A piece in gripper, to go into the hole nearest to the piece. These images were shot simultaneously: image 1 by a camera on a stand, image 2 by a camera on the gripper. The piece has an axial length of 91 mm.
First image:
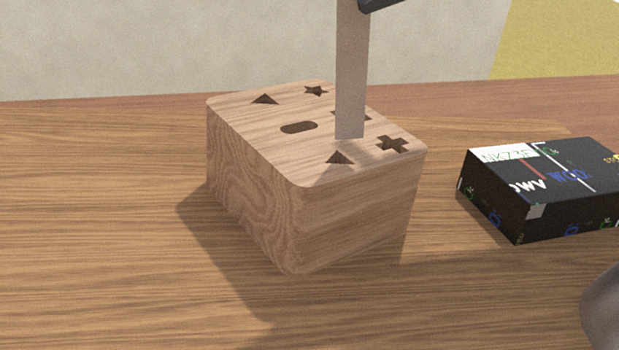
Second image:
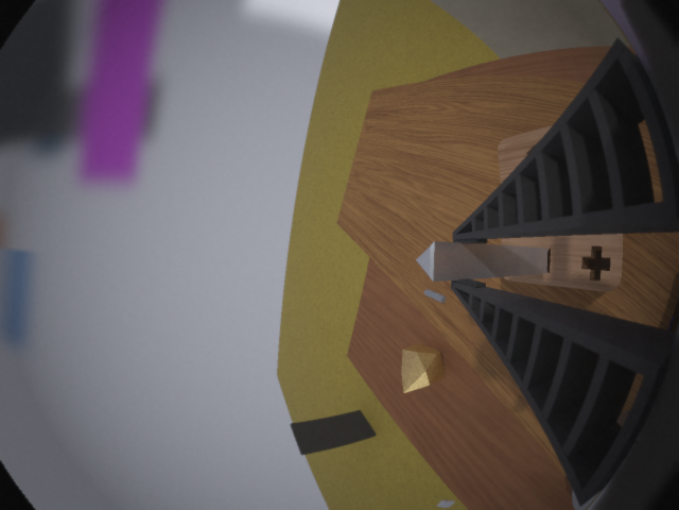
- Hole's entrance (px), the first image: [339, 158]
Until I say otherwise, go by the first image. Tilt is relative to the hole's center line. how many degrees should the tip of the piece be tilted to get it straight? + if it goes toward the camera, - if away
+9°
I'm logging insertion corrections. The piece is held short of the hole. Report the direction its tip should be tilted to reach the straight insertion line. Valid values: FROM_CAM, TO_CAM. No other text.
TO_CAM
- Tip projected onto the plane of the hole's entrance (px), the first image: [344, 157]
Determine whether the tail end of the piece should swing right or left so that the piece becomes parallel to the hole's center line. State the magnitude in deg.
6° right
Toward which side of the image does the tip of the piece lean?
Right
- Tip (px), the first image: [348, 135]
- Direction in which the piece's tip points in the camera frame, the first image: [0.01, 0.75, 0.66]
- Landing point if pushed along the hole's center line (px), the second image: [548, 261]
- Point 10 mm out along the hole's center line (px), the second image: [539, 259]
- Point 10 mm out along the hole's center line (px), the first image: [341, 142]
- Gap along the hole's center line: 13.3 mm
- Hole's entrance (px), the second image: [543, 260]
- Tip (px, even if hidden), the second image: [542, 260]
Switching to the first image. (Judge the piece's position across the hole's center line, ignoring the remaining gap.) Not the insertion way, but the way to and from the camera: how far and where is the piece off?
2.0 mm too far from the camera
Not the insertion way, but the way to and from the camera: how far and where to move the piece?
2.0 mm closer to the camera
